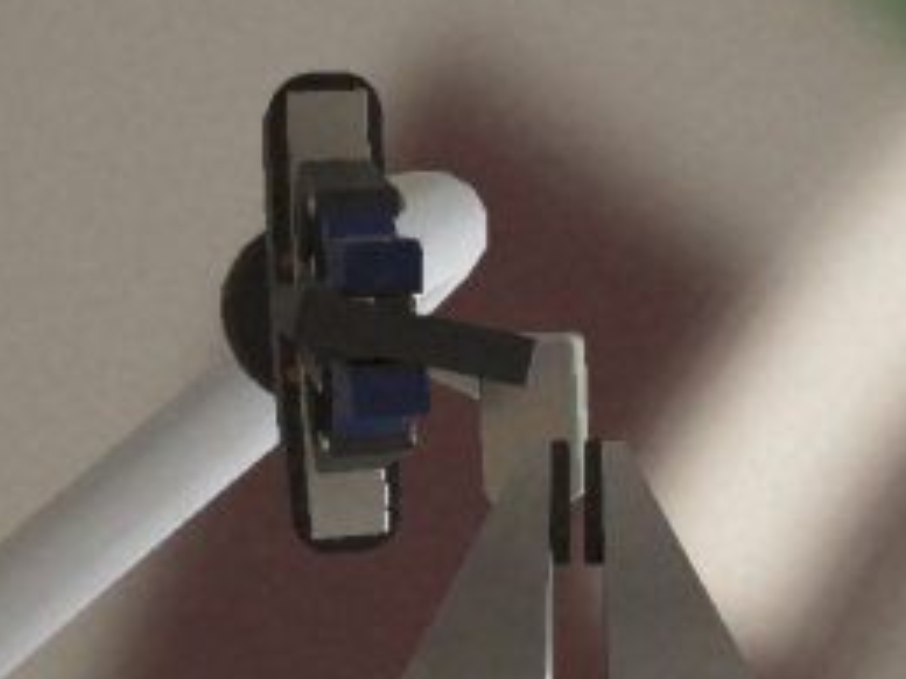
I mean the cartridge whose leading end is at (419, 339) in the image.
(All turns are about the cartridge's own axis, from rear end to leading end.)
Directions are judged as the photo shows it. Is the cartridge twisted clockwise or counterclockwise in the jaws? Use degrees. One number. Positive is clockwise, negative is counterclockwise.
15
